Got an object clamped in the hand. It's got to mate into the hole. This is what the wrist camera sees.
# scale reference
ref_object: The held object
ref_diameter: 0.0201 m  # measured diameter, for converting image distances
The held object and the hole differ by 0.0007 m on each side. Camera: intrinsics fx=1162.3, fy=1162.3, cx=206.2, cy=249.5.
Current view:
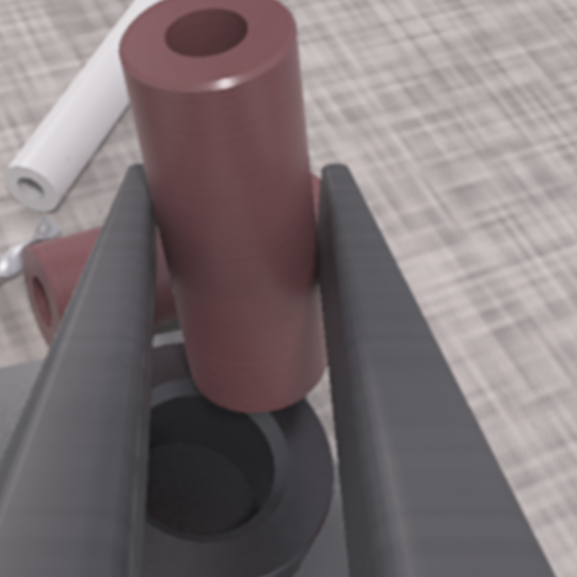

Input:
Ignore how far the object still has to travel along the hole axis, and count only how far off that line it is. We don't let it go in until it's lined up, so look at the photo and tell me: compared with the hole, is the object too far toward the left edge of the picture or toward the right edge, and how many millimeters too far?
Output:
Toward the right edge, 3.0 mm
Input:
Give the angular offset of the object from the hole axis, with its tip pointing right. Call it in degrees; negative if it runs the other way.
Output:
18
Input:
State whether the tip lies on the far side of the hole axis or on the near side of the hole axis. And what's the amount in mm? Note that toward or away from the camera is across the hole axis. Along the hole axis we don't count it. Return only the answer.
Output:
15.9 mm to the far side
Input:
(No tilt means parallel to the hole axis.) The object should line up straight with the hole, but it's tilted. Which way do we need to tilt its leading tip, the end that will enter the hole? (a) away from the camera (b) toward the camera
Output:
a
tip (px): [258, 356]
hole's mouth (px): [201, 457]
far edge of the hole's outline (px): [223, 394]
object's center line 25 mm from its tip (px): [238, 230]
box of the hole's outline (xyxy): [124, 389, 277, 529]
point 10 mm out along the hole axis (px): [212, 422]
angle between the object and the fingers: 87°
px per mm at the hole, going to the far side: 6.5
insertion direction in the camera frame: [-0.15, 0.59, 0.79]
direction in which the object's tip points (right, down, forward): [0.14, 0.71, 0.69]
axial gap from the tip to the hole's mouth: 4.5 mm
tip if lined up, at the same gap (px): [206, 442]
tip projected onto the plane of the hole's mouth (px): [253, 372]
